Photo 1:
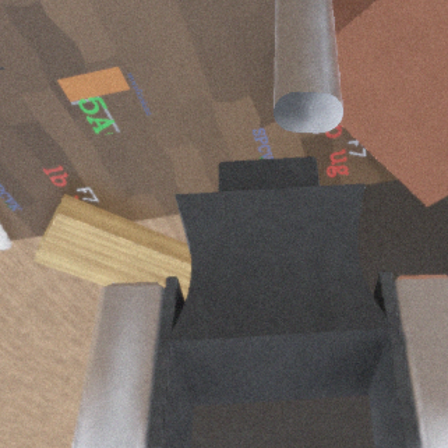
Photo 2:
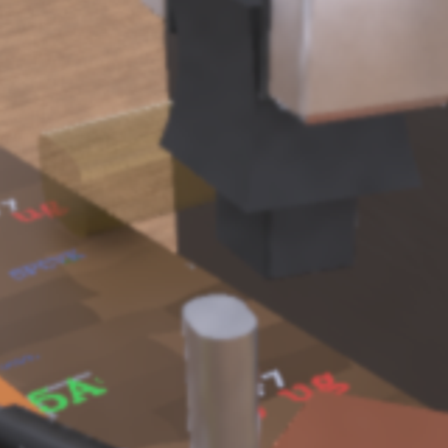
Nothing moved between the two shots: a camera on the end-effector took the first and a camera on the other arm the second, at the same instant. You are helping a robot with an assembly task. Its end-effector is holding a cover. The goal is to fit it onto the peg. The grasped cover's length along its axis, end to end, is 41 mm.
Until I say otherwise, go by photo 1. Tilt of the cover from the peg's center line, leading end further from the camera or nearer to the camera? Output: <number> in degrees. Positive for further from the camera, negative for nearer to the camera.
-4
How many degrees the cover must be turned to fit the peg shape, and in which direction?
4° clockwise
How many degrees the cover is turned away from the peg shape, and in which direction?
4° counterclockwise
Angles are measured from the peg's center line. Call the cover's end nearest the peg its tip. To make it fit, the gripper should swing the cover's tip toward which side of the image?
Right
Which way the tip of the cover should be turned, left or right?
It should be turned to the right.
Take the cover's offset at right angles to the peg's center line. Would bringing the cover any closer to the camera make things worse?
No
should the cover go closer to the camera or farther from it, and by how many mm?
closer to the camera, 7.4 mm
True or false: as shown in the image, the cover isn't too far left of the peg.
False
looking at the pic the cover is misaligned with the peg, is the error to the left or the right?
to the left
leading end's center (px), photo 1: [268, 183]
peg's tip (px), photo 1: [308, 113]
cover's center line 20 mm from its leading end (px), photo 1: [274, 265]
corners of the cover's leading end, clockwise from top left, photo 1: [217, 160], [316, 154], [313, 204], [224, 209]
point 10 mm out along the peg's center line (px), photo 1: [309, 145]
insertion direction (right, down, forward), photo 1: [0.02, -0.80, 0.60]
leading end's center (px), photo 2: [283, 252]
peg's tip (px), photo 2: [219, 316]
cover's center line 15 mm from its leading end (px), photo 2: [286, 153]
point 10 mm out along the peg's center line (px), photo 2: [216, 258]
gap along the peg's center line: 12.9 mm
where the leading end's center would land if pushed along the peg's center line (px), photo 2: [285, 328]
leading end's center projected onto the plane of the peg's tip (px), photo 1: [269, 142]
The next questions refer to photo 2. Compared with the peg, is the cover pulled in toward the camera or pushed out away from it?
Pulled in
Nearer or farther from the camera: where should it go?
farther
